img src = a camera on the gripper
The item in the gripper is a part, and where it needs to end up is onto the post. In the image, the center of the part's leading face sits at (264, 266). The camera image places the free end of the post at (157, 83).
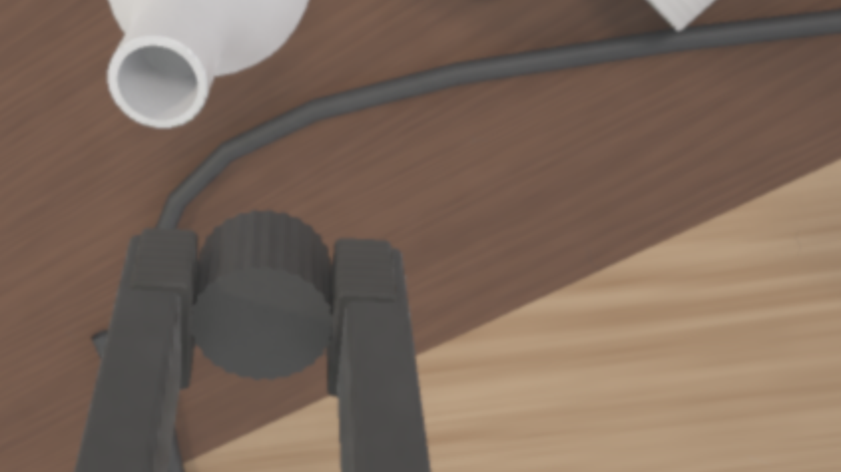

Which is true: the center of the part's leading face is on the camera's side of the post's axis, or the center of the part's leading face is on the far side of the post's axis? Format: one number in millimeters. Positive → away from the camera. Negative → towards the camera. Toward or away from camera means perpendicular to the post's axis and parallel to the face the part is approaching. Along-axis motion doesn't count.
27.9

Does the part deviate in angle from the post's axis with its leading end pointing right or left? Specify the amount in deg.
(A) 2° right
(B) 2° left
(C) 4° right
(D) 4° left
D

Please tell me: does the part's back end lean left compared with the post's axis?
No

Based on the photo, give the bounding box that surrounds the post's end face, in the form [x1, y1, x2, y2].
[108, 36, 207, 128]

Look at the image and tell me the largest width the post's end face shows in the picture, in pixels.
102

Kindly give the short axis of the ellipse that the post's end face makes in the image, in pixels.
89

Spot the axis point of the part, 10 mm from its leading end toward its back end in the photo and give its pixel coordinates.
(263, 300)

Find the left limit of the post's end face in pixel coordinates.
(109, 68)

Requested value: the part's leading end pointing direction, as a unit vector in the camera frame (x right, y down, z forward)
[0.03, -0.56, 0.83]

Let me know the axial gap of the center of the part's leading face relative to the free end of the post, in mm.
1.1

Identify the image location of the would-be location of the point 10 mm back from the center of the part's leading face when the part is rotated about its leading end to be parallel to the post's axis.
(258, 299)

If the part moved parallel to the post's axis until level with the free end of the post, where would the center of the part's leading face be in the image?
(265, 262)
